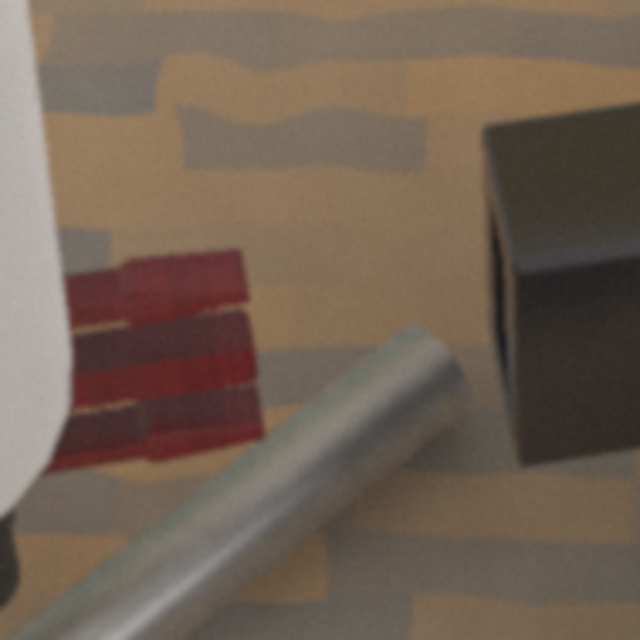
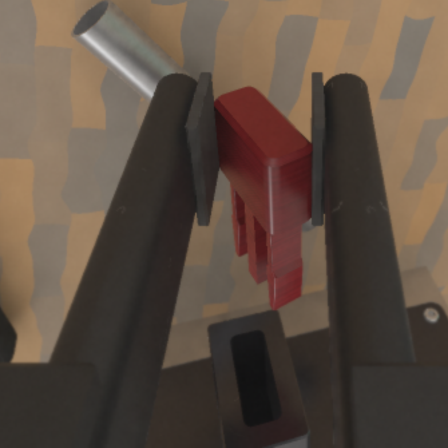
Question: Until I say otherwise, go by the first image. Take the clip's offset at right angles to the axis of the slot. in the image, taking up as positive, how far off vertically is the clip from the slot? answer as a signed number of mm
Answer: -0.7 mm
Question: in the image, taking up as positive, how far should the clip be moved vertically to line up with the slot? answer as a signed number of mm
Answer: +0.7 mm
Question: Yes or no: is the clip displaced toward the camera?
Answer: No
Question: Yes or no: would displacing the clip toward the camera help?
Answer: Yes
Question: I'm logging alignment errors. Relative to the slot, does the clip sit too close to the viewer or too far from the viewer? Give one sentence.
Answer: It sits too far from the viewer.
